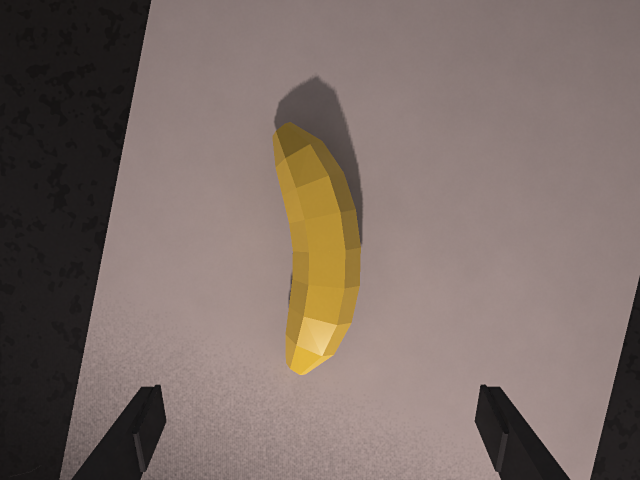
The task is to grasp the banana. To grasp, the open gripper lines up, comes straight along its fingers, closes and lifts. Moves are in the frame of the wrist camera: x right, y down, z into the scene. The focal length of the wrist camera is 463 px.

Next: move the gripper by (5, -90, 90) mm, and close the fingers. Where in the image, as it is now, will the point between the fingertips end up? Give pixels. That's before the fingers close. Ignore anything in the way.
(331, 133)

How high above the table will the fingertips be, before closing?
38 mm

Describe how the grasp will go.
The fingers miss it, and close on air.
